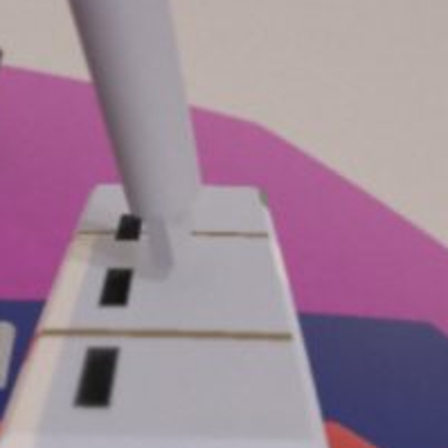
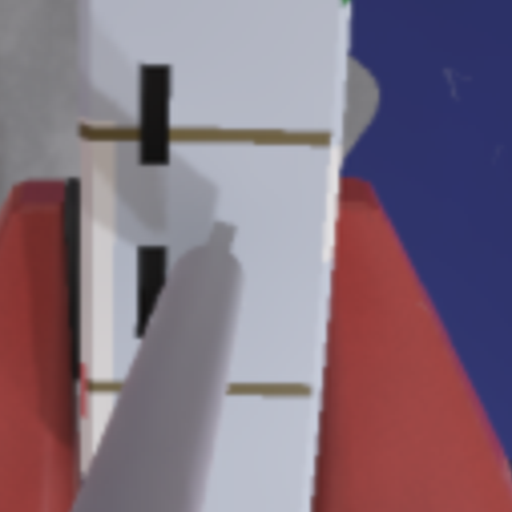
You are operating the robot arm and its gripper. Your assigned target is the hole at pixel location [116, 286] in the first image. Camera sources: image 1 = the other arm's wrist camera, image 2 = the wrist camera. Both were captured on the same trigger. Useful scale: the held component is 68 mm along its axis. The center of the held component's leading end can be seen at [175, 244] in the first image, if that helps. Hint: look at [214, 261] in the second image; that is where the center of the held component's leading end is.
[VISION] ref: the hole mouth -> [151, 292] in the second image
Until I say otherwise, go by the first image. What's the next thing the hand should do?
Tilt the held component's back end 12° to the right and 7° away from the viewer, pivoting on its tip. Roll it 13° anticlockwise, as seen from its back end. Move the held component 6.2 mm to the left and 4.4 mm toward the viewer. Then slide it straight in.
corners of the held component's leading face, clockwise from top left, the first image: [176, 225], [194, 224], [175, 265], [155, 266]
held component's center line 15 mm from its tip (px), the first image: [146, 113]
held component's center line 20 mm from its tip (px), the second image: [180, 372]
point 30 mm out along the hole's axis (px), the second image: [158, 437]
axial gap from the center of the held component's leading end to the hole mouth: 2.9 mm
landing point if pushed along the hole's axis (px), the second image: [212, 250]
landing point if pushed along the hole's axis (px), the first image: [175, 269]
